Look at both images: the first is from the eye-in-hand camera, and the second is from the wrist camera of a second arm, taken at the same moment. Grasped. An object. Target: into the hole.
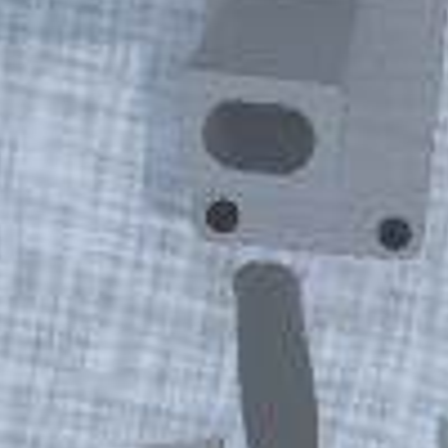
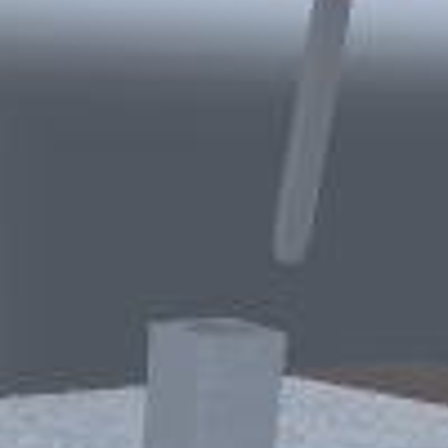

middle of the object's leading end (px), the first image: (265, 268)
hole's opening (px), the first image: (258, 137)
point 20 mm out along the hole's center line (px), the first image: (245, 178)
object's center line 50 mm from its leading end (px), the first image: (281, 427)
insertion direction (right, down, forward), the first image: [-0.04, -0.40, 0.92]
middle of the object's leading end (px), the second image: (286, 261)
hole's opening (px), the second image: (219, 328)
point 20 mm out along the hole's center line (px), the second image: (228, 223)
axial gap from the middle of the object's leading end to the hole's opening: 15.2 mm
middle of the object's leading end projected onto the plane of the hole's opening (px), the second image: (278, 342)
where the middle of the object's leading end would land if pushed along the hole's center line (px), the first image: (274, 232)
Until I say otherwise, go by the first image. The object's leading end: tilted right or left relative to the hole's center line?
left
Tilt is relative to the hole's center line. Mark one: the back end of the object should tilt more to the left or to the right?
left
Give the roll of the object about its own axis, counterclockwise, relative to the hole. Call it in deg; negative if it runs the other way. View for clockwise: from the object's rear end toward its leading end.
-1
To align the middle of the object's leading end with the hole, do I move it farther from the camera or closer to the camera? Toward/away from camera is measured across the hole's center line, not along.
closer
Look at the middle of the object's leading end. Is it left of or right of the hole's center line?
right
